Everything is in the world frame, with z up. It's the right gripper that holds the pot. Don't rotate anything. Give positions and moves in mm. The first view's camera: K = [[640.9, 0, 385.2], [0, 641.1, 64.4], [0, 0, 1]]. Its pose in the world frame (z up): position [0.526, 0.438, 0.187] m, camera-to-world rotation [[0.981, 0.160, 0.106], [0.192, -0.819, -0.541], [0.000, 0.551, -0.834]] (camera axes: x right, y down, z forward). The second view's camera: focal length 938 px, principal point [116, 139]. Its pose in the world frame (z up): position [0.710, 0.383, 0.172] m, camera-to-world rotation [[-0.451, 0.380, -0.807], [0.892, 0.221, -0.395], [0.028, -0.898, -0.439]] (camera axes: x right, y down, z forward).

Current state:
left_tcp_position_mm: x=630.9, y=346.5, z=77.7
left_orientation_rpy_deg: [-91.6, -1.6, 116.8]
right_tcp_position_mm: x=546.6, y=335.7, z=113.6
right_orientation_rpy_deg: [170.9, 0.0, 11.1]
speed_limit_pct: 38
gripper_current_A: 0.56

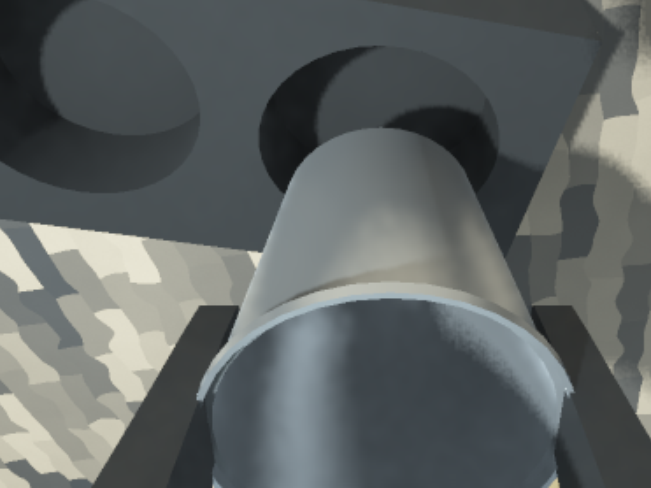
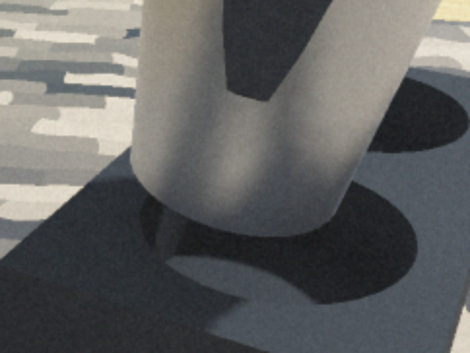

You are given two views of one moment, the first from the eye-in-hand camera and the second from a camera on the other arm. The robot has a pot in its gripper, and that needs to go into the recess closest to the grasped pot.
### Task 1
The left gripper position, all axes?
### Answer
x=630.9, y=346.5, z=77.7

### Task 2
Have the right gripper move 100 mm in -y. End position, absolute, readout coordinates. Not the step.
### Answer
x=546.6, y=235.7, z=113.6

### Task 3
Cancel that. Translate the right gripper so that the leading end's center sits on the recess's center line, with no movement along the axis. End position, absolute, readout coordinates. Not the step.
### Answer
x=544.6, y=345.1, z=113.6

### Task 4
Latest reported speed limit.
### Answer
38%
